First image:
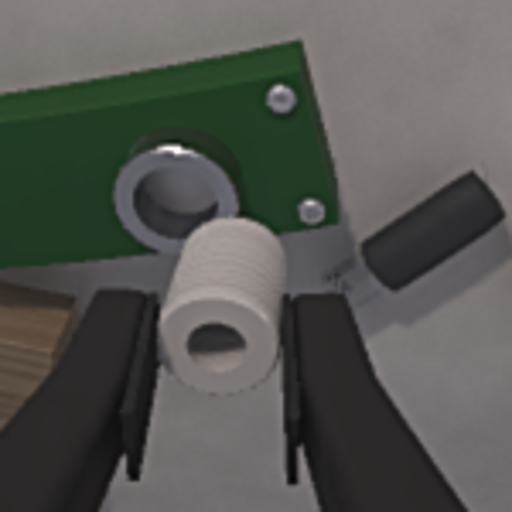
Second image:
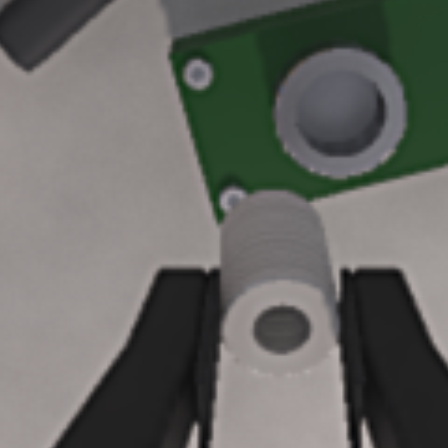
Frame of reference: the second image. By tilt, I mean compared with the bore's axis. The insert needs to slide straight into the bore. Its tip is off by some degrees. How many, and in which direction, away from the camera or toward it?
7.0 degrees, toward the camera.

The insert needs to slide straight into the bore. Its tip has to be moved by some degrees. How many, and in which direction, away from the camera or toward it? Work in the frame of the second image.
7.0 degrees, away from the camera.

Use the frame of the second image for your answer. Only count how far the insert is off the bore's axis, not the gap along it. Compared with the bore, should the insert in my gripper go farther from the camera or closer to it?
It should go closer to the camera.

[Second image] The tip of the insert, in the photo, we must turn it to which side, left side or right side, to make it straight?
left

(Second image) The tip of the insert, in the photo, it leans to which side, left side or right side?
right

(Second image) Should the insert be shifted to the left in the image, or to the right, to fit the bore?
It should be shifted to the right.
